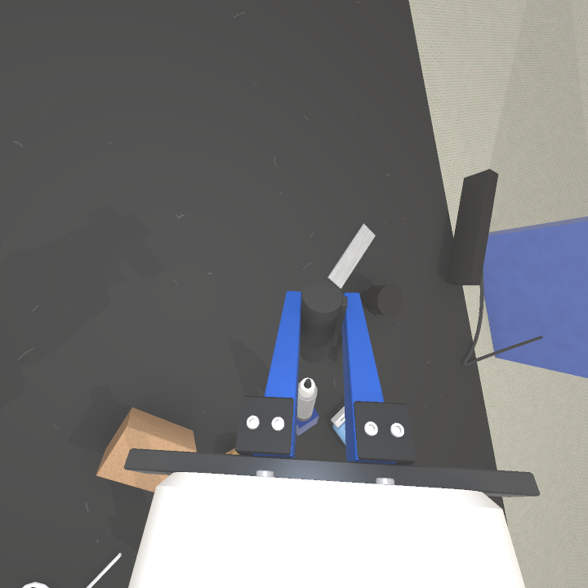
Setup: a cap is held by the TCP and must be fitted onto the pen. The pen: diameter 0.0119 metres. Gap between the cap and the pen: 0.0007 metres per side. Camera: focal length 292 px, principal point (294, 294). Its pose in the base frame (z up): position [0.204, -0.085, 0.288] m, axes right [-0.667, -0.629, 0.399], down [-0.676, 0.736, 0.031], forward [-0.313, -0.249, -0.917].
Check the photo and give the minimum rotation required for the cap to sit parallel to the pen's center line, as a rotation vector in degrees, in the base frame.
[0, 0, 0]
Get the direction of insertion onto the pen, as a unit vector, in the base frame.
[-0.65, 0.29, -0.71]
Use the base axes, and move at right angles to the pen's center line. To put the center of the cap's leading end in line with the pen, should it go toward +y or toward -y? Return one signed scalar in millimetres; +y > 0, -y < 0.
-8.2
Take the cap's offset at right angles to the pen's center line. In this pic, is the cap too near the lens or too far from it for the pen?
Too near
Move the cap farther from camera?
Yes
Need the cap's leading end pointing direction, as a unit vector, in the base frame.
[-0.65, 0.29, -0.71]
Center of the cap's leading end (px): (313, 349)
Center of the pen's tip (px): (308, 380)
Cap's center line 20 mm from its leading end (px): (317, 329)
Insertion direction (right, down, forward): [-0.03, 0.63, 0.78]
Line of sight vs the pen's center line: 23 degrees
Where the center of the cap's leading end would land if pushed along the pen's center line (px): (305, 393)
